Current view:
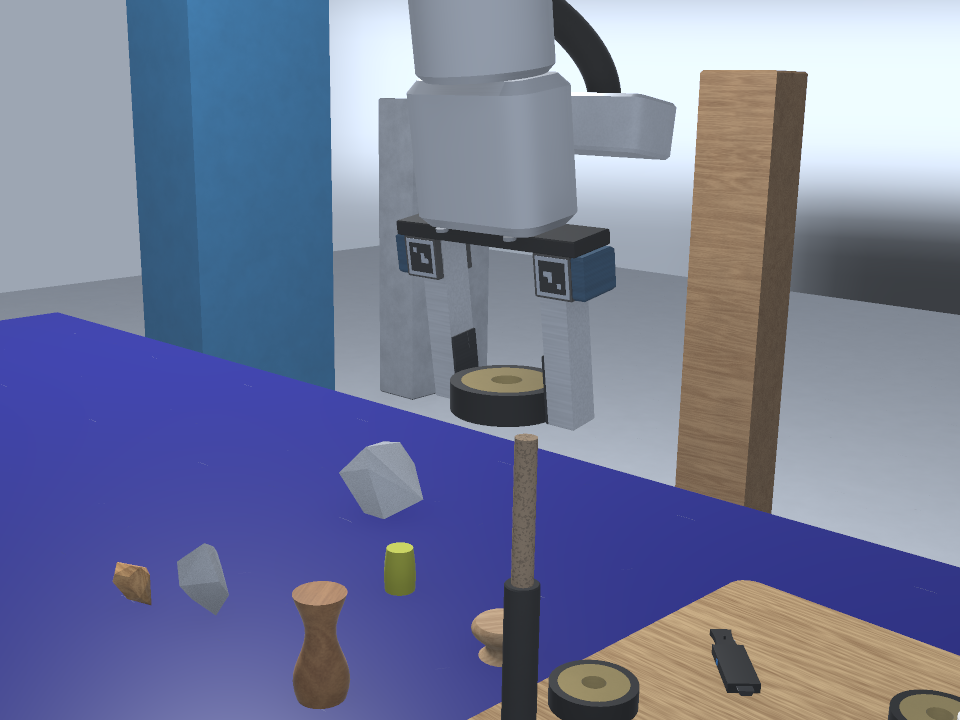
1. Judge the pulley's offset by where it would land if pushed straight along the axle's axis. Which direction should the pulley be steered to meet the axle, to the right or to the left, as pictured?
It should be steered to the right.
